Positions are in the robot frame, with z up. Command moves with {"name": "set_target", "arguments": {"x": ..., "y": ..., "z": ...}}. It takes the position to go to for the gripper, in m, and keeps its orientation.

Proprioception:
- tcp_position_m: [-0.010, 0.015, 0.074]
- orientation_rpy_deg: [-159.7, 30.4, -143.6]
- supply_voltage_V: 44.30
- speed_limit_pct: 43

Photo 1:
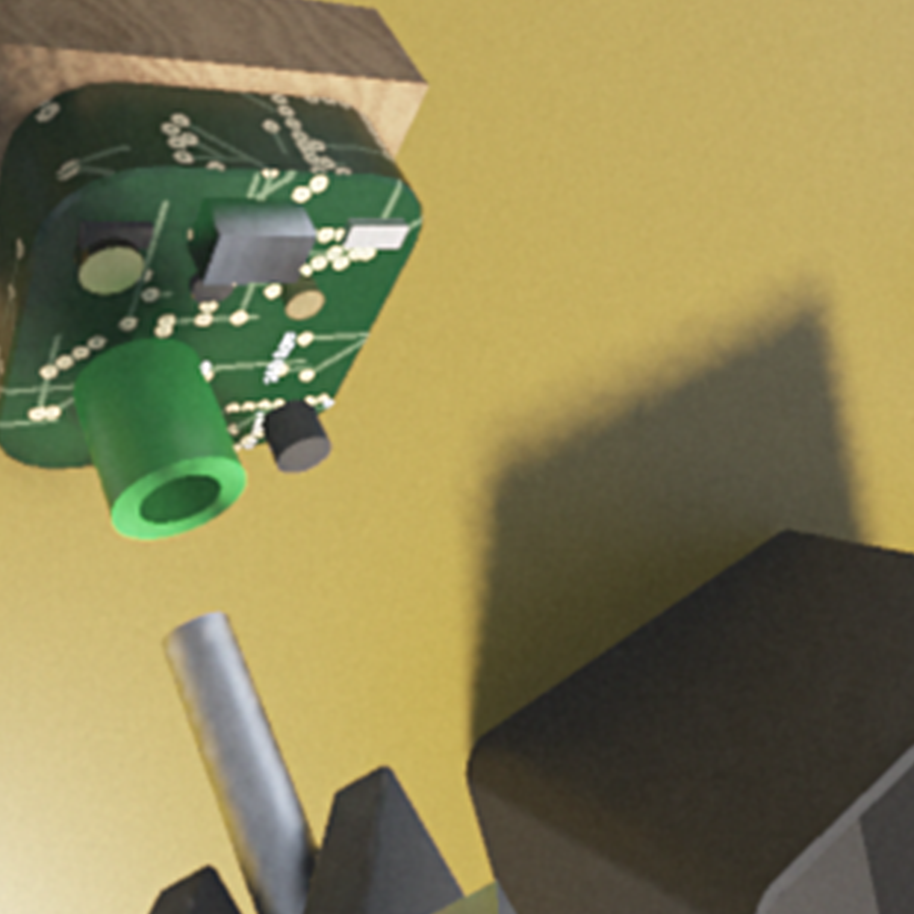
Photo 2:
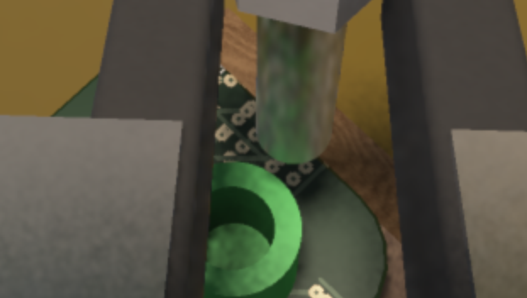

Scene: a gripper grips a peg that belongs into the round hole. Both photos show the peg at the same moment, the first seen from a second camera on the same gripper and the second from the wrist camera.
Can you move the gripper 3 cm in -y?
{"name": "set_target", "arguments": {"x": -0.010, "y": -0.015, "z": 0.074}}
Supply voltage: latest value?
44.30 V
